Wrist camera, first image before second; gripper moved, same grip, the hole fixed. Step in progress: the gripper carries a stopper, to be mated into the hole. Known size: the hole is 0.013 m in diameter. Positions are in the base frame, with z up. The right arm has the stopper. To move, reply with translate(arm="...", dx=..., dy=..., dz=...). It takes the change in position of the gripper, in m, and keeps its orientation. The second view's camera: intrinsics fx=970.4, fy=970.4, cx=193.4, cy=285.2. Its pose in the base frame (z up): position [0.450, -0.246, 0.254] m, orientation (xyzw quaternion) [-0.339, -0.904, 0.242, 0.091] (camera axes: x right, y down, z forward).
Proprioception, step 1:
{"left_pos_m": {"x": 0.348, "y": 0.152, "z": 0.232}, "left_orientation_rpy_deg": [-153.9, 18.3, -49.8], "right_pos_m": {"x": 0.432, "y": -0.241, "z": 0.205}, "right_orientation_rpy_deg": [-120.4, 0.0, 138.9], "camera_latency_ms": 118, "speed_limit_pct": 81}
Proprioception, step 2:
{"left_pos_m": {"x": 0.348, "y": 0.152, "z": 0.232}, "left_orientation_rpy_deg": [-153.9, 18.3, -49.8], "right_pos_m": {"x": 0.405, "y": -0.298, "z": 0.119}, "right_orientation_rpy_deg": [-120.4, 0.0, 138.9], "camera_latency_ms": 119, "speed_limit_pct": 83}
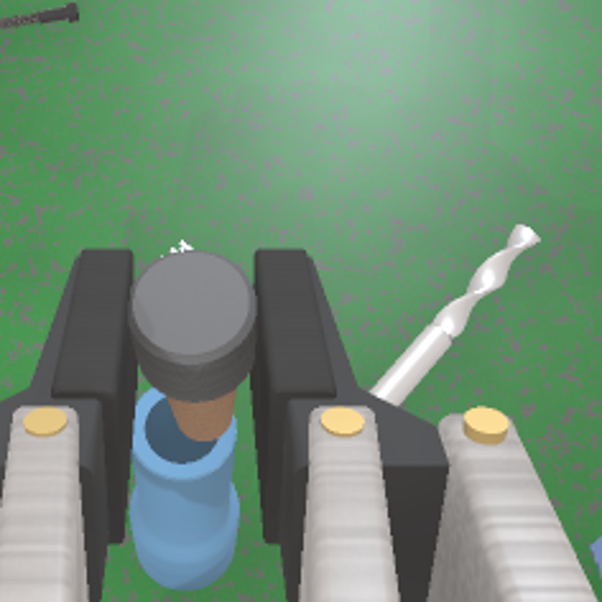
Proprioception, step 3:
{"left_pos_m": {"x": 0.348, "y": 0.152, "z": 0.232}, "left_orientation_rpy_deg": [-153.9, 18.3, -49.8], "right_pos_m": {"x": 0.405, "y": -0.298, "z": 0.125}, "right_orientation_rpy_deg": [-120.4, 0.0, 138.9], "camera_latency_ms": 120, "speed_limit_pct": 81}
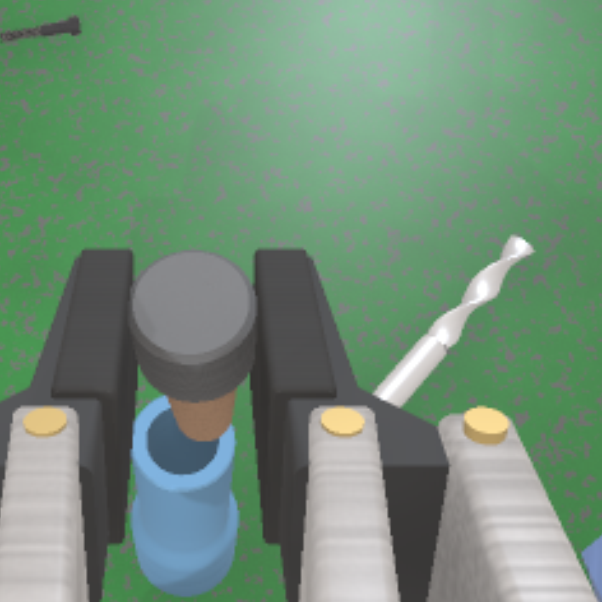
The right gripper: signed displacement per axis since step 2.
{"x": 0.000, "y": 0.000, "z": 0.006}
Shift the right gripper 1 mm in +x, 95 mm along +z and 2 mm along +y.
translate(arm="right", dx=0.001, dy=0.002, dz=0.095)
